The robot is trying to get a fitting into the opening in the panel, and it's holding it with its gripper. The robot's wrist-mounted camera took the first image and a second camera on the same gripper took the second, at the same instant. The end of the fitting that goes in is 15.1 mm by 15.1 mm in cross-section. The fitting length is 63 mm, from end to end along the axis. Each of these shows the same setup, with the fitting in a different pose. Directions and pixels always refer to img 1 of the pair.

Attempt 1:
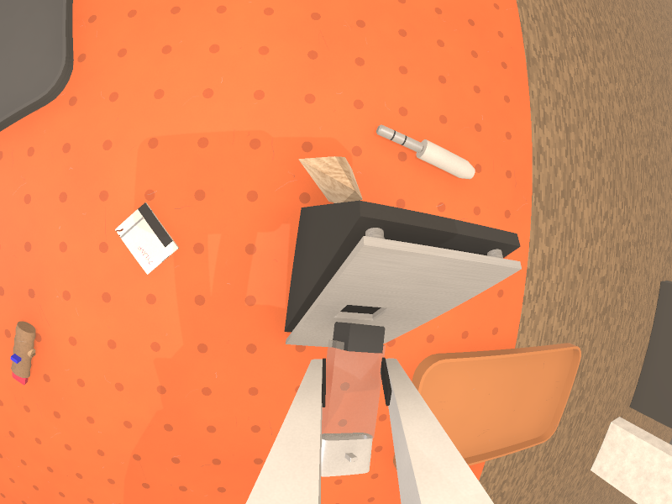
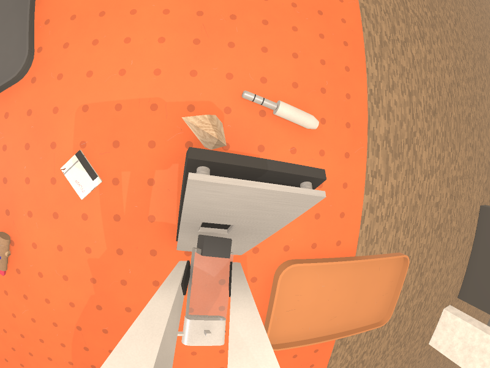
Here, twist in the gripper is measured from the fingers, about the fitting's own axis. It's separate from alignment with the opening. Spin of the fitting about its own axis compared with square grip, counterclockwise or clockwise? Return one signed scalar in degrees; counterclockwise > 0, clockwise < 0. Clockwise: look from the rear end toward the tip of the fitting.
-22
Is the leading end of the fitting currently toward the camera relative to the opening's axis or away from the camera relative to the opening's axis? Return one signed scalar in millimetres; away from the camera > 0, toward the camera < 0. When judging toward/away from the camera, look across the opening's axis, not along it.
2
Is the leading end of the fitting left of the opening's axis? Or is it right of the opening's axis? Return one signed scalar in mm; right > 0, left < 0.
-1
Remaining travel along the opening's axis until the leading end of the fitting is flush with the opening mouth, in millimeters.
4 mm

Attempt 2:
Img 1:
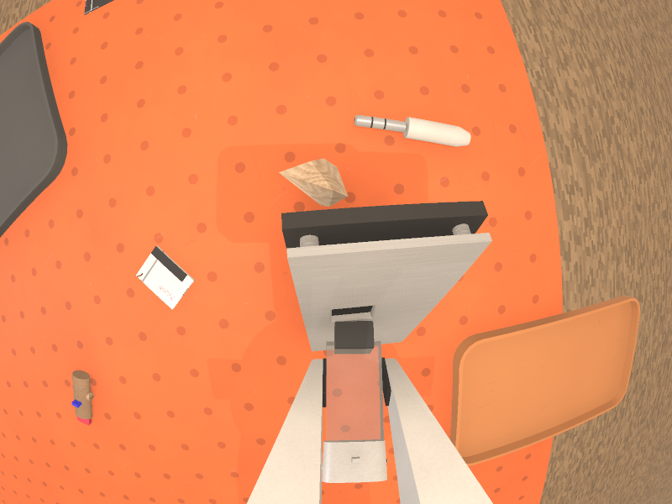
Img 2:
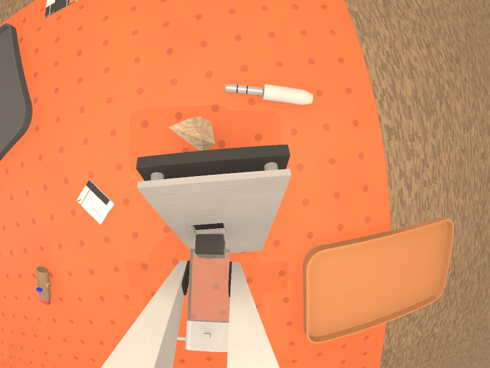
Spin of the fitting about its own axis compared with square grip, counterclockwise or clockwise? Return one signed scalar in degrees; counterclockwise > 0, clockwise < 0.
0
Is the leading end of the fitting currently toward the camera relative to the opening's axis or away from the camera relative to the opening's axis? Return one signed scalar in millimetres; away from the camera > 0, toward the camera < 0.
9
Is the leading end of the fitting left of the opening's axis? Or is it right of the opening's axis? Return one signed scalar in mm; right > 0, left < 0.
-1
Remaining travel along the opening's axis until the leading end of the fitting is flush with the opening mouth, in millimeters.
2 mm

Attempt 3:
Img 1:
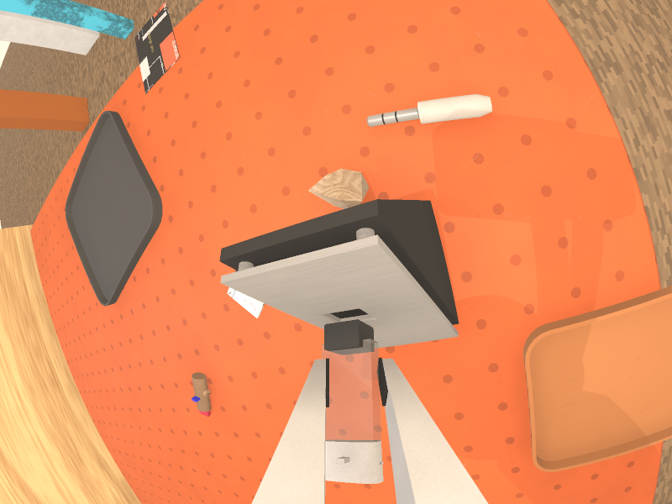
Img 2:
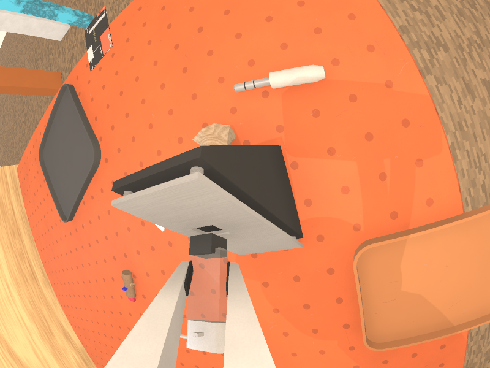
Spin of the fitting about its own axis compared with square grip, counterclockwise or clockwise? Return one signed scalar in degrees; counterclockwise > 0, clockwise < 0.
30
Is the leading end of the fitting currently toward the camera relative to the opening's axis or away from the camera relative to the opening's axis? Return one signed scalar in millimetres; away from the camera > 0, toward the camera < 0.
0
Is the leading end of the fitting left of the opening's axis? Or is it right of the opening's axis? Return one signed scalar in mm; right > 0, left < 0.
0
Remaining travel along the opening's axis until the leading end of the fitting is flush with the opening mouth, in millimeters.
4 mm

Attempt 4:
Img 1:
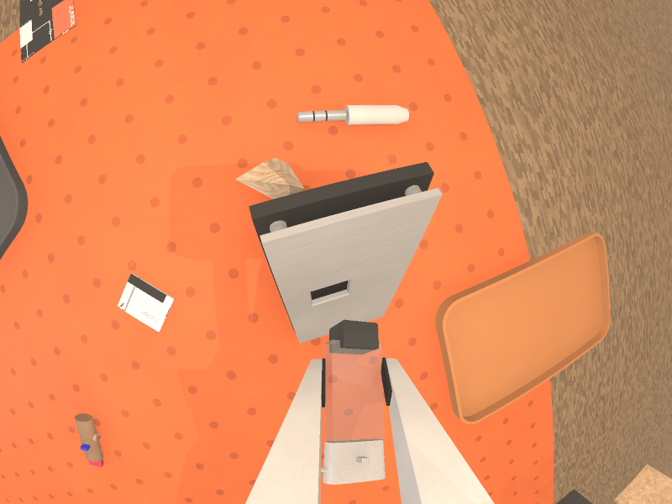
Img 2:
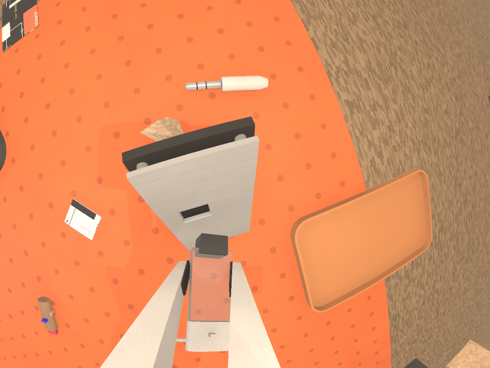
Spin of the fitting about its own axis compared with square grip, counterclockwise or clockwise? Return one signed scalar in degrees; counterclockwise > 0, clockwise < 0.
-21
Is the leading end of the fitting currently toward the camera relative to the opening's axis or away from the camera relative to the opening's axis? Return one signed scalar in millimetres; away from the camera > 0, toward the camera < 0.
5
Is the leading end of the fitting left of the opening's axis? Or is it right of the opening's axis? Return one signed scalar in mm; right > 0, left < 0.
4
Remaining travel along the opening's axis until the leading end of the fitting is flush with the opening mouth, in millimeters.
15 mm
